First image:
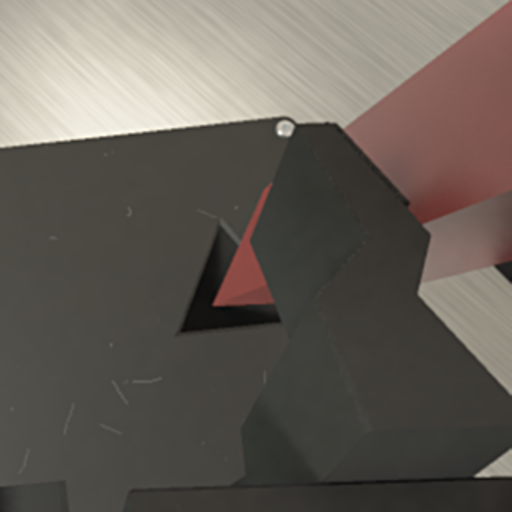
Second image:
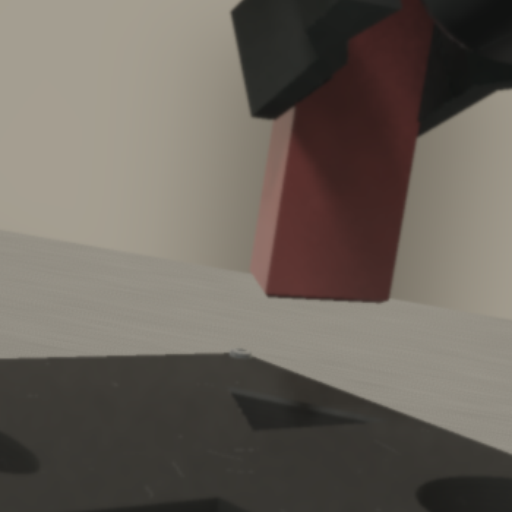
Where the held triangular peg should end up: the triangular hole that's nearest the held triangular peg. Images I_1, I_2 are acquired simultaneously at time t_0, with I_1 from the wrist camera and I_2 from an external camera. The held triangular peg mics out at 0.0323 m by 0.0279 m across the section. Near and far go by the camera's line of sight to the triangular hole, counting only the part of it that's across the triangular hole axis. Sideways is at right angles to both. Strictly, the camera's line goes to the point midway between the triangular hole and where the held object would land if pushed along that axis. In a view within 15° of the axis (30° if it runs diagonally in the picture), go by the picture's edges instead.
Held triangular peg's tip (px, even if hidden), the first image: [274, 264]
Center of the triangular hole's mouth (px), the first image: [235, 291]
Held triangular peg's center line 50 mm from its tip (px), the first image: [439, 189]
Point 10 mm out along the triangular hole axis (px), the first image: [249, 284]
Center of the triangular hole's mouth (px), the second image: [289, 411]
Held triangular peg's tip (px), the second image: [300, 291]
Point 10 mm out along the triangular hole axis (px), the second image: [296, 365]
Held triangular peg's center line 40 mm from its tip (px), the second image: [332, 98]
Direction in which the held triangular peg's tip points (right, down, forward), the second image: [-0.17, 0.97, 0.15]
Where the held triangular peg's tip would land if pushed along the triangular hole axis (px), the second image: [283, 409]
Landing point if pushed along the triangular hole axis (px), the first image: [234, 283]

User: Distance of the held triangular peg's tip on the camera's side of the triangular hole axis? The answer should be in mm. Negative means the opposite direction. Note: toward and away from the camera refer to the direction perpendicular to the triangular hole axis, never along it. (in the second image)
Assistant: -2

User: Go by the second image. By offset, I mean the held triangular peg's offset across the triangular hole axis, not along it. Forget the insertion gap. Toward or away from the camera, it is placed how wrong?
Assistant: Too far away from the camera

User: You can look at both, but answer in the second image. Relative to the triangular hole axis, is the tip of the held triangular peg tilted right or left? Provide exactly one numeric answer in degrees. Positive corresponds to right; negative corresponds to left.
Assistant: -1

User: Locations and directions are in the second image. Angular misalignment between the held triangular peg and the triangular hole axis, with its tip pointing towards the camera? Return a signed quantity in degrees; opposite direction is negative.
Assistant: 1

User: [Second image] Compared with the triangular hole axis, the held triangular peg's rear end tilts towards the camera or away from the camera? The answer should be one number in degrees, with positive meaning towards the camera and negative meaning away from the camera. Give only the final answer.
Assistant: -1

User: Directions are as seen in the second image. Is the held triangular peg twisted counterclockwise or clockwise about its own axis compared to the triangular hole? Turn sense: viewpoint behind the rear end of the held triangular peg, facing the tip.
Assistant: Clockwise
